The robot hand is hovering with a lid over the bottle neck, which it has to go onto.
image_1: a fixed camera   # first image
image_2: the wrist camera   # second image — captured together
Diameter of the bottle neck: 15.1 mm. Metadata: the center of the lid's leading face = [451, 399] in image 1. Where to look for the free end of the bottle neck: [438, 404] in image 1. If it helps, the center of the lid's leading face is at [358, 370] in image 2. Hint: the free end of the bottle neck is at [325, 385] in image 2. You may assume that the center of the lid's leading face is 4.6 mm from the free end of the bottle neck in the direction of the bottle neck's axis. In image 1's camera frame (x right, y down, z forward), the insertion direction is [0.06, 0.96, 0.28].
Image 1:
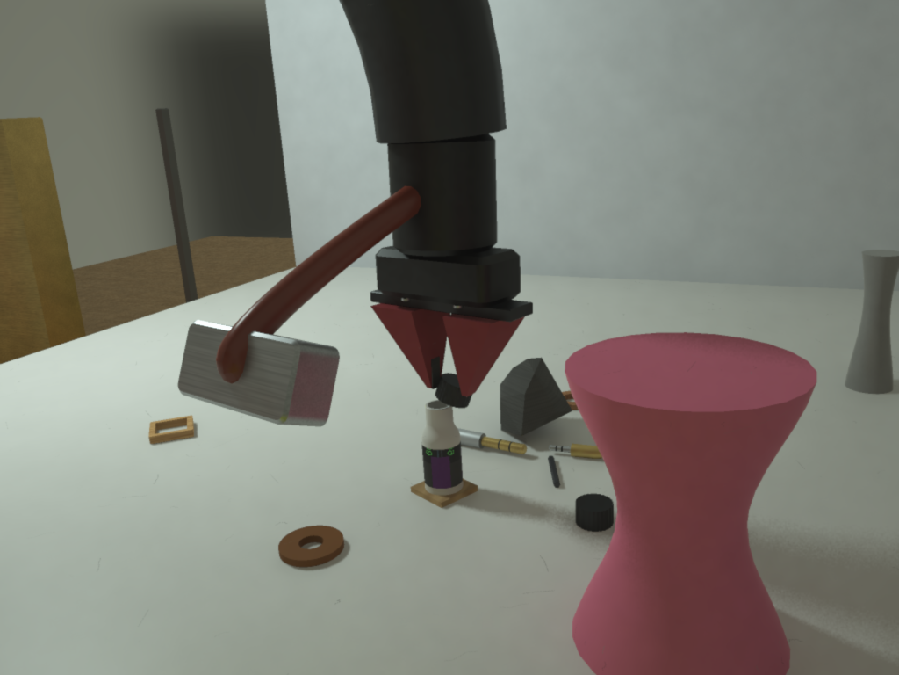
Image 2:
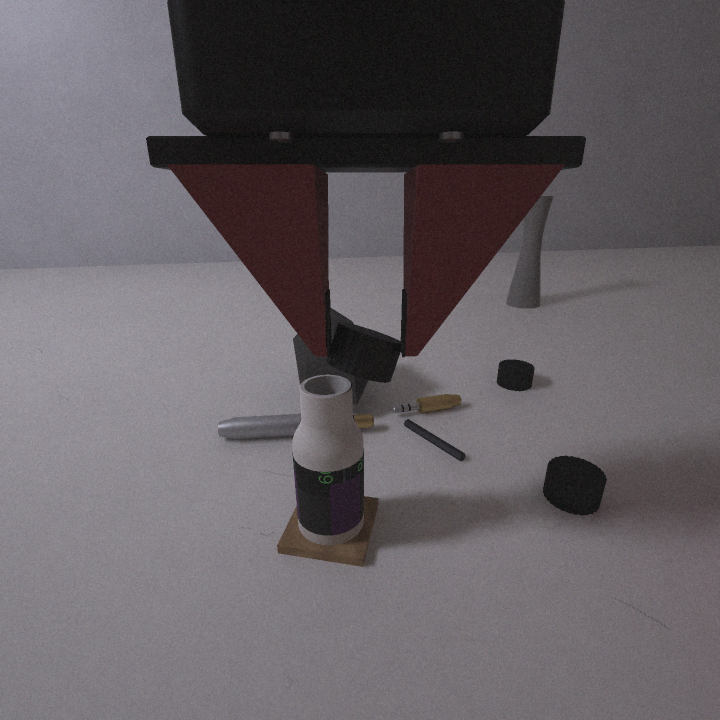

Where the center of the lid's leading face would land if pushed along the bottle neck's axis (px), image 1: [452, 407]

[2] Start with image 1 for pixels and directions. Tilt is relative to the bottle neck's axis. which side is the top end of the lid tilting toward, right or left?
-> right

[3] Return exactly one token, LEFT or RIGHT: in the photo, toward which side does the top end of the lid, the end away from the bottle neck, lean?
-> RIGHT
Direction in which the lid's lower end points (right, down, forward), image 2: [-0.31, 0.94, 0.16]
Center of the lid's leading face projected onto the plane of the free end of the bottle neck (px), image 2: [358, 385]
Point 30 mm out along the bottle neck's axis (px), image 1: [435, 352]

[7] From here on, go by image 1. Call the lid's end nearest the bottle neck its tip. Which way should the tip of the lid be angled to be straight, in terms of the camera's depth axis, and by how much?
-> Toward the camera, 2°

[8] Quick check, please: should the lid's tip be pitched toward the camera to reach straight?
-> Yes
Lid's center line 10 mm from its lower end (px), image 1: [457, 383]
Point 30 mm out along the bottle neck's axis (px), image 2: [321, 280]

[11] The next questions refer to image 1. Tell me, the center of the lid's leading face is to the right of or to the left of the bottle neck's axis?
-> Right

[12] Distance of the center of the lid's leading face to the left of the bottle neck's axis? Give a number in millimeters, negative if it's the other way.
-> -7.2

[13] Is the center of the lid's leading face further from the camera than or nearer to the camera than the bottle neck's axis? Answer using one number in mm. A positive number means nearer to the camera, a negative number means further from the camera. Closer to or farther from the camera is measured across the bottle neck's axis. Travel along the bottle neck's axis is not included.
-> 6.0
